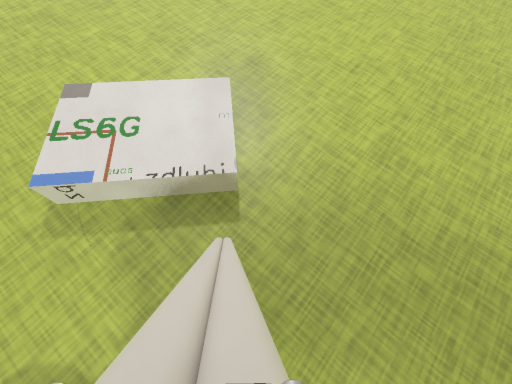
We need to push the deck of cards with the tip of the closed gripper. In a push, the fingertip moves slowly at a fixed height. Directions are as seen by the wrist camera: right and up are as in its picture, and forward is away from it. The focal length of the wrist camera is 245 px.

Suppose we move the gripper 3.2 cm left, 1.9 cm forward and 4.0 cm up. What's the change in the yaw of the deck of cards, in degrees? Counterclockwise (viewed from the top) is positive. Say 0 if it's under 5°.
0
